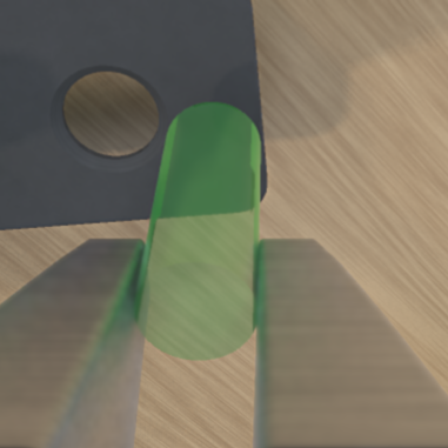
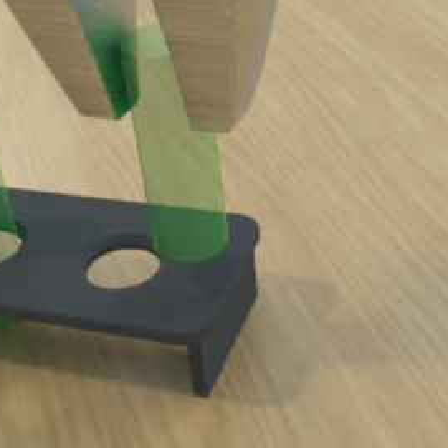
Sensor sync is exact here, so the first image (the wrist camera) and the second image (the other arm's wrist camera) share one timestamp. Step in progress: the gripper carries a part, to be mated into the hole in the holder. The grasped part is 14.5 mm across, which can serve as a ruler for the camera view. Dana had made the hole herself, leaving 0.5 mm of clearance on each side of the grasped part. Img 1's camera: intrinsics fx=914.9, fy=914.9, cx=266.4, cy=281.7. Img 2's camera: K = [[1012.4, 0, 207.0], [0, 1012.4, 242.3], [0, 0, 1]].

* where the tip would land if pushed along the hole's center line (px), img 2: (196, 274)
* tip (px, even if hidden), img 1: (213, 142)
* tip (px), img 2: (191, 244)
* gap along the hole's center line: 7.5 mm
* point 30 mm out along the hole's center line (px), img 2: (97, 131)
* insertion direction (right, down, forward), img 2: [0.10, 0.81, 0.58]
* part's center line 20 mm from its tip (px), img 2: (178, 155)
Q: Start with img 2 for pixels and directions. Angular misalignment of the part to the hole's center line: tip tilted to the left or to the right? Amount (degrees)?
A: 1° right
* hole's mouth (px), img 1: (109, 121)
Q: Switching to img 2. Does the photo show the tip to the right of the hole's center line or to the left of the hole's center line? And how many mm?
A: 14.3 mm right
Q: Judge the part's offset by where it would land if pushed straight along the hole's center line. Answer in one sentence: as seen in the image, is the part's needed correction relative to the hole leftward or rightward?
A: Its needed correction is leftward.
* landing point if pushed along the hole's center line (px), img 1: (215, 121)
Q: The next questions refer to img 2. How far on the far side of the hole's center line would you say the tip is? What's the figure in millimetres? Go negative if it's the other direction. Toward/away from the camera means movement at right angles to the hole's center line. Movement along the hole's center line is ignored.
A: -9.0
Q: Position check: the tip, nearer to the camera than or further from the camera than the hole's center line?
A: nearer
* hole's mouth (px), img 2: (121, 259)
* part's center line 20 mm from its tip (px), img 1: (206, 210)
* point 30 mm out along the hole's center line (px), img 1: (81, 220)
